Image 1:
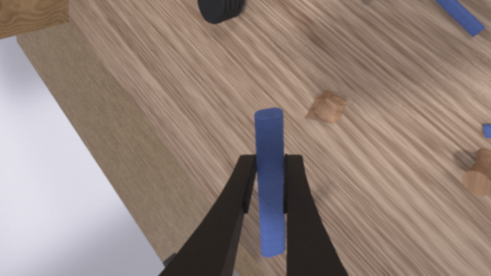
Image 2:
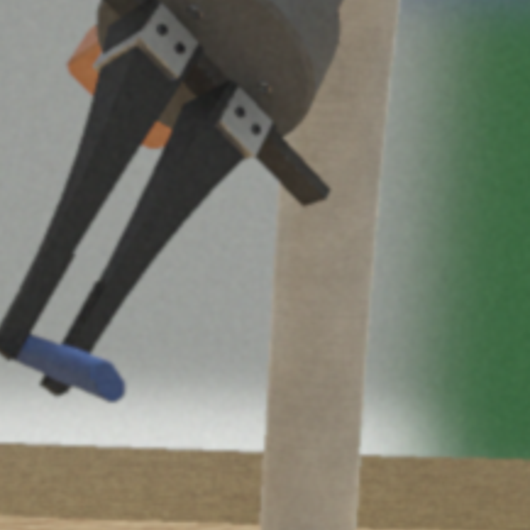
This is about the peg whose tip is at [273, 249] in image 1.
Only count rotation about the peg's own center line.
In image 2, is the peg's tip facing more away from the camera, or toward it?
toward
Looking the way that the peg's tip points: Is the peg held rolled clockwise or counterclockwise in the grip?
counterclockwise
